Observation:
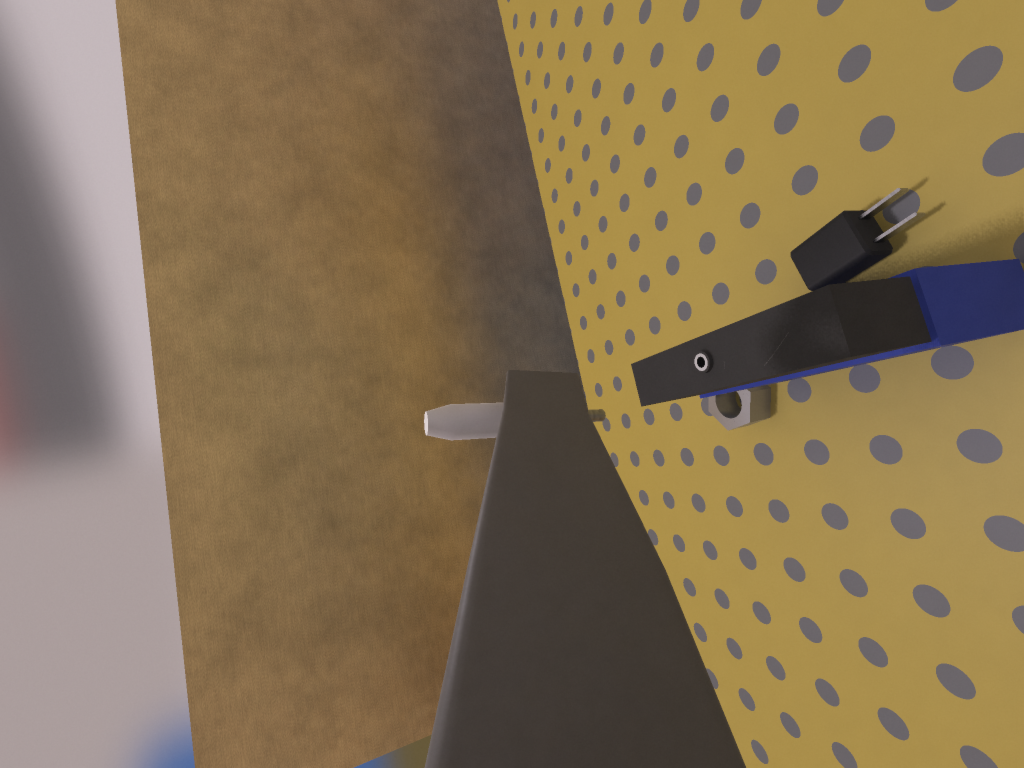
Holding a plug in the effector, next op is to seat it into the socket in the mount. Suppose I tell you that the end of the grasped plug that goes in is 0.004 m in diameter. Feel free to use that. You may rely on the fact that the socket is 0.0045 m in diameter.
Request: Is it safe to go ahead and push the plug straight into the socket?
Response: Not yet. Tilt the plug's tail end 8 degrees down in the image, pivoting on its tip. Shift the plug 12.4 mm up in the image and 13.0 mm away from the camera. Then slide it straight in.
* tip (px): (603, 415)
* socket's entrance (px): (701, 362)
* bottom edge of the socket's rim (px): (702, 367)
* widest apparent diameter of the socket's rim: 11 px
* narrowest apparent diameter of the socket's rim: 8 px
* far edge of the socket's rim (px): (697, 363)
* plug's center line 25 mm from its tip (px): (532, 418)
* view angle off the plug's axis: 59 degrees
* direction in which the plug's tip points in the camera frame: [0.94, -0.01, 0.35]
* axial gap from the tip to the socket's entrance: 56.2 mm
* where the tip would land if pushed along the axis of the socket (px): (733, 389)
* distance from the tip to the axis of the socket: 18.0 mm
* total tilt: 8 degrees
